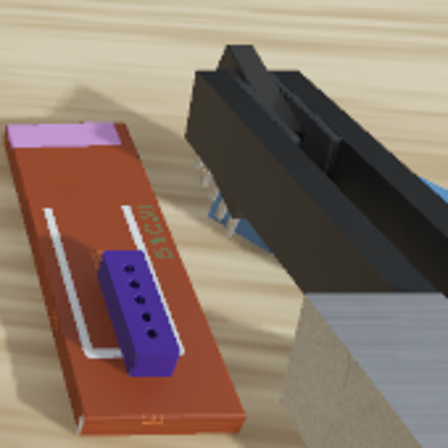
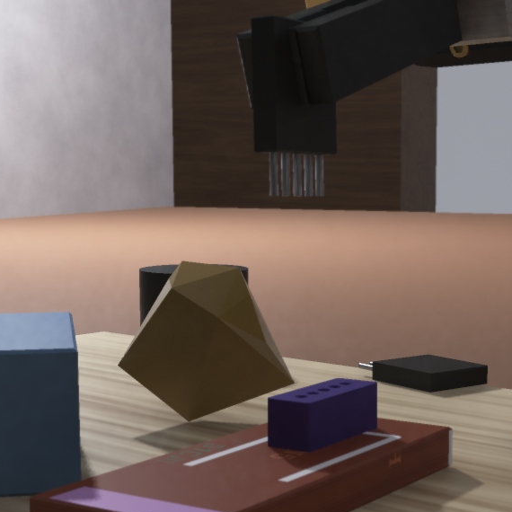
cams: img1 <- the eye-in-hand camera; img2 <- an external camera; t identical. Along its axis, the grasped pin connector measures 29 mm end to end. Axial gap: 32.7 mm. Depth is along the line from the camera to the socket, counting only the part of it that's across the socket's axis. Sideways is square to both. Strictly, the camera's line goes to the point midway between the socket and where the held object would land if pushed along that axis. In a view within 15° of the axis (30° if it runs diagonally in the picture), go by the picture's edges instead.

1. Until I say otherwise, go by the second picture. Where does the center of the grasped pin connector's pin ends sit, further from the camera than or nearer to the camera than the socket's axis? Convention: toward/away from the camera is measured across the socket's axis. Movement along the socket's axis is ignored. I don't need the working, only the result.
Further
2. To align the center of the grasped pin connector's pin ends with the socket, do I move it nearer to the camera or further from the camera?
Nearer
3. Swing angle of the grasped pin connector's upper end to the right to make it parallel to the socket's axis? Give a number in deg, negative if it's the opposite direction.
1
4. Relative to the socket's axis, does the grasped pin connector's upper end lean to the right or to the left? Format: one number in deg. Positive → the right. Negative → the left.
-1
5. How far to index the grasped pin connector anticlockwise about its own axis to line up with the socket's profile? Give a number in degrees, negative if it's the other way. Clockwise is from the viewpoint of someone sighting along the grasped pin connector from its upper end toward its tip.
0
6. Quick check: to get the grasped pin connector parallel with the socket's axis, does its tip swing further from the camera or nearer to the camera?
Further
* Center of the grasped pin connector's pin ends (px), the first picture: (211, 199)
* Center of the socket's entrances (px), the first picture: (140, 299)
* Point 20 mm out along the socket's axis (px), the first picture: (159, 237)
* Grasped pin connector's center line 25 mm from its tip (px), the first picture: (256, 103)
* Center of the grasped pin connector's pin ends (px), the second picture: (297, 196)
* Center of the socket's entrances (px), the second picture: (324, 389)
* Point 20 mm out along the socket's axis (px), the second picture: (324, 272)
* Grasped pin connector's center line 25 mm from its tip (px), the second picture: (294, 46)
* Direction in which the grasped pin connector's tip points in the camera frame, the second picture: [0.02, 1.00, 0.08]
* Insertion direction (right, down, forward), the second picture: [0.00, 0.99, 0.13]
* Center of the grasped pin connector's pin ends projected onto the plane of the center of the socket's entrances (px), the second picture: (298, 385)
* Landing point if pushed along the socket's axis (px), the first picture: (173, 304)
